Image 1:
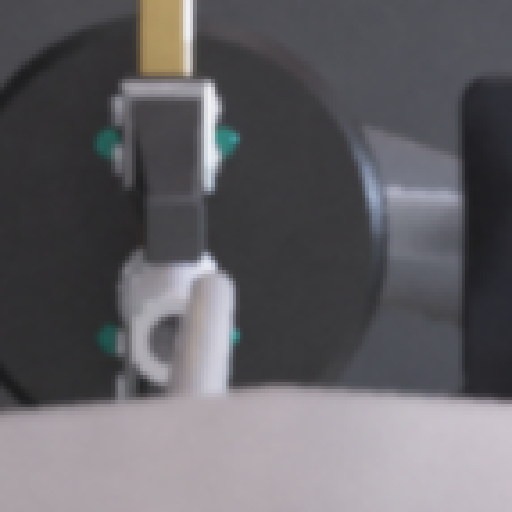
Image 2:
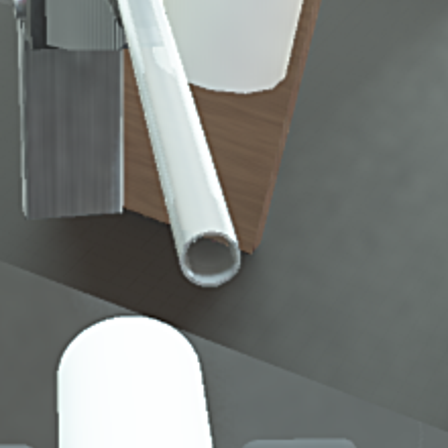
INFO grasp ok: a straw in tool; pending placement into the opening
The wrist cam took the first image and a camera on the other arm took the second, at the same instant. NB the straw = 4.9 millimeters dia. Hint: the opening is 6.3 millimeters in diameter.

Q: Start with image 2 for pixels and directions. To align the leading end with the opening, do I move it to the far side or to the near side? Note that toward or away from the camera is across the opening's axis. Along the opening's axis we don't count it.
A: far side

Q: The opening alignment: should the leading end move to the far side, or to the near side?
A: far side

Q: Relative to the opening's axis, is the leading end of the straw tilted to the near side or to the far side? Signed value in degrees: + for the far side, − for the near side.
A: -3

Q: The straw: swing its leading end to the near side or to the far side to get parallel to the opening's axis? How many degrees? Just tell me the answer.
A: far side, 3 deg
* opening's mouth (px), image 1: [174, 340]
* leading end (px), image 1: [210, 293]
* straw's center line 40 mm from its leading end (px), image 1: [197, 373]
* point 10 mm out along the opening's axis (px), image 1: [176, 356]
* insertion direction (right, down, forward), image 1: [0.01, -0.09, 1.00]
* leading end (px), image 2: [210, 259]
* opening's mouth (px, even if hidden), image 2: [128, 375]
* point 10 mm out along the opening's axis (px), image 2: [122, 309]
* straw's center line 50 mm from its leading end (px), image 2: [155, 60]
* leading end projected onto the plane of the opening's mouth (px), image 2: [223, 331]
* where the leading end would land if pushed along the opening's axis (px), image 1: [206, 279]
